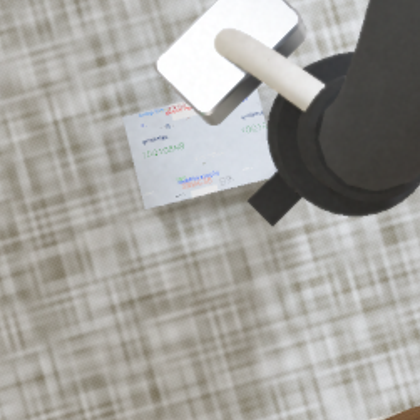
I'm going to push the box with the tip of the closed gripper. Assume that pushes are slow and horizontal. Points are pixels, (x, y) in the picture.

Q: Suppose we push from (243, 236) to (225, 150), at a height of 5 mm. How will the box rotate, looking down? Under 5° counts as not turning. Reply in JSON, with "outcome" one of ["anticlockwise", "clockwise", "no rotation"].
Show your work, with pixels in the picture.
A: In the picture, it goes mostly up.
The center of mass is at (201, 147).
The push's line passes right of the center of mass.
Pushing up, right of the center of mass, turns it counterclockwise.
Answer: {"outcome": "anticlockwise"}
